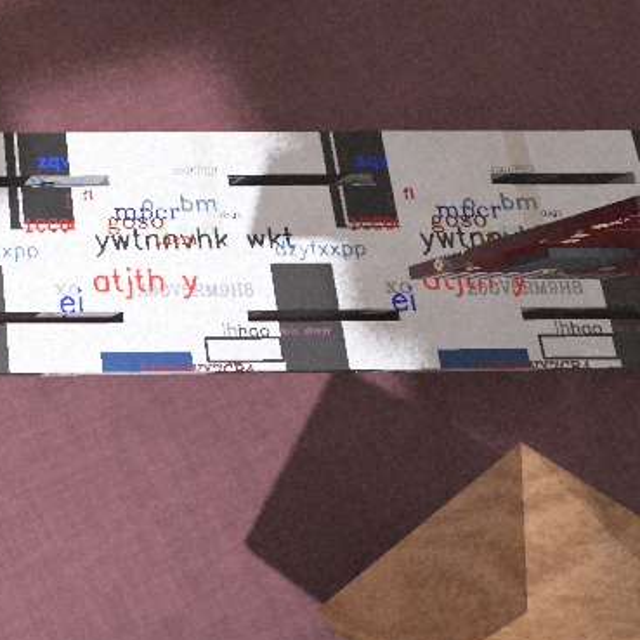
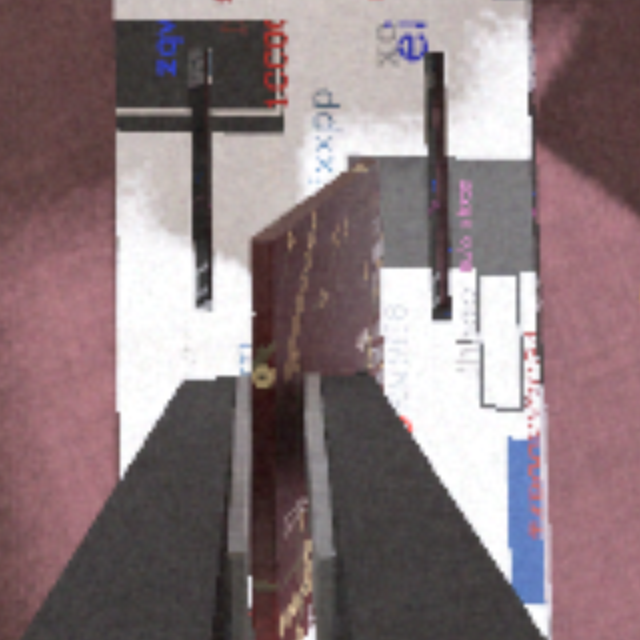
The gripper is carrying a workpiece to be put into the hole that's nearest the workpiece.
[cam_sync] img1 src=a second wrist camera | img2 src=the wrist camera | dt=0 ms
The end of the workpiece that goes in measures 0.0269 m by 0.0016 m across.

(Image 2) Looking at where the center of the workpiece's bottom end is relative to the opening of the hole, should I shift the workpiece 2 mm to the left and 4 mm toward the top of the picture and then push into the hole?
Yes. It's already straight, so go ahead.
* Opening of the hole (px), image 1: [324, 315]
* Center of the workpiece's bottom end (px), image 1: [513, 273]
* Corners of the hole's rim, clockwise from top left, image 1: [247, 310], [398, 309], [400, 320], [249, 321]
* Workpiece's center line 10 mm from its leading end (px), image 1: [587, 254]
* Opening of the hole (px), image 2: [437, 185]
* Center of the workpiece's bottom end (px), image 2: [373, 328]
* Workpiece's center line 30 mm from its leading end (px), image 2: [282, 435]
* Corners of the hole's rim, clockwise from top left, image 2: [424, 51], [443, 51], [451, 322], [431, 321]
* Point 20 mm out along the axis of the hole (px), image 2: [402, 220]
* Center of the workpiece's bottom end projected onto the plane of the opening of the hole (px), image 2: [458, 228]
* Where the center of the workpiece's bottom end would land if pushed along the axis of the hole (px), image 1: [302, 327]
